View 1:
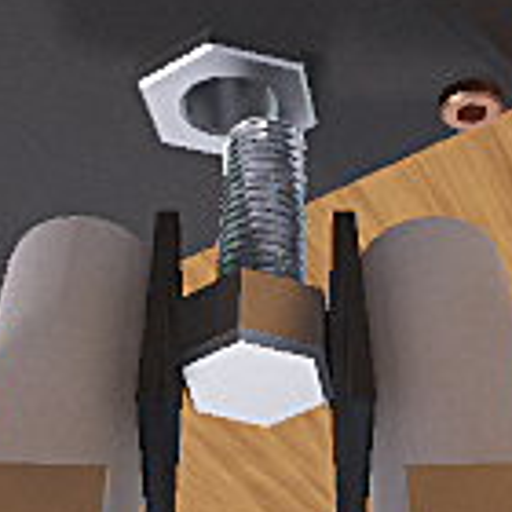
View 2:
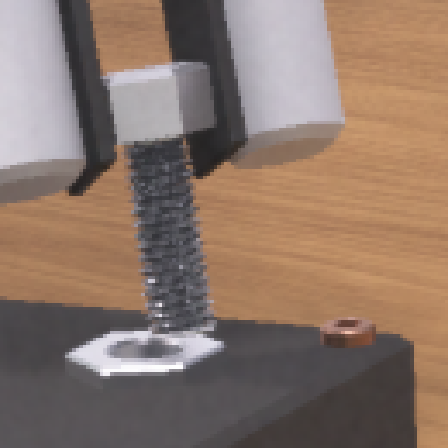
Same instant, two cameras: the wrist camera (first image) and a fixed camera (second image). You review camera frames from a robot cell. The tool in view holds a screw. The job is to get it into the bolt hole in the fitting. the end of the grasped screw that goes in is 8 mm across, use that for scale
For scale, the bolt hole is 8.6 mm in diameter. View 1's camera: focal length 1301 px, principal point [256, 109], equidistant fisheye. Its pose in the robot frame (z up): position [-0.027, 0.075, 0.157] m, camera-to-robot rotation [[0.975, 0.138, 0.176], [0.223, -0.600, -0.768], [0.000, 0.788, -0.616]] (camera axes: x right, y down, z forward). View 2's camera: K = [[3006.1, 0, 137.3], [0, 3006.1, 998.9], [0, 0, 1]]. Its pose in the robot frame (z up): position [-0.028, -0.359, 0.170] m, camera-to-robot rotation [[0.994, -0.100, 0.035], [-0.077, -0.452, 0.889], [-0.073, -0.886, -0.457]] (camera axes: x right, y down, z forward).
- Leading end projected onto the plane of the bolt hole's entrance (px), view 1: [265, 127]

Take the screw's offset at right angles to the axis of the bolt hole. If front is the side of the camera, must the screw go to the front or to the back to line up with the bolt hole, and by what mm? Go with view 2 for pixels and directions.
To the back, 2.0 mm.
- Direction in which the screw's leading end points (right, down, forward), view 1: [0.04, -0.68, 0.73]
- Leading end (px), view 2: [183, 333]
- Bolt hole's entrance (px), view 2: [145, 348]

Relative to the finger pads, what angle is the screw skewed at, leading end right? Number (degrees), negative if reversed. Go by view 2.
2
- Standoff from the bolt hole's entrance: 0.0019 m
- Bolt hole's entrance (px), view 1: [228, 107]
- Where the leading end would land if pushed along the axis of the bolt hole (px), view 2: [184, 350]
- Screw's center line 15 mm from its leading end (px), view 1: [260, 260]
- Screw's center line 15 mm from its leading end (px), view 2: [163, 197]
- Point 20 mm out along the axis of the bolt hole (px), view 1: [225, 286]

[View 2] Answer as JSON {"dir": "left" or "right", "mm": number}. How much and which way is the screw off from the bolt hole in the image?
{"dir": "right", "mm": 4.4}

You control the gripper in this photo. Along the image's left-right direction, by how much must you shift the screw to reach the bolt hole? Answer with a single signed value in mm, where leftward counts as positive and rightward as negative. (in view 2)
+4.4 mm
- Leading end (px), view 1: [266, 143]

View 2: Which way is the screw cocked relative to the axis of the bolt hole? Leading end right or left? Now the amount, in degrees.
5 degrees right

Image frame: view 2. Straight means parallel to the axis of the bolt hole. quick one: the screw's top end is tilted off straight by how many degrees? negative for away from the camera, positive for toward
-8°
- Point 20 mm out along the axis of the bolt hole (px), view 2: [132, 170]

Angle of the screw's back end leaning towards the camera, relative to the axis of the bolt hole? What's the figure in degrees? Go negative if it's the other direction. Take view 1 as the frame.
9

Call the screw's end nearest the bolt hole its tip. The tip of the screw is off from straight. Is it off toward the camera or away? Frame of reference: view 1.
away

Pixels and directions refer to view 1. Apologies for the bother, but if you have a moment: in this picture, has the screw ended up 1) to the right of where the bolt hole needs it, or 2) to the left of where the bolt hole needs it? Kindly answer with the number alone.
1

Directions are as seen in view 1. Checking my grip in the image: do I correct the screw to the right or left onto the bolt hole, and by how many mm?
Left, 3.7 mm
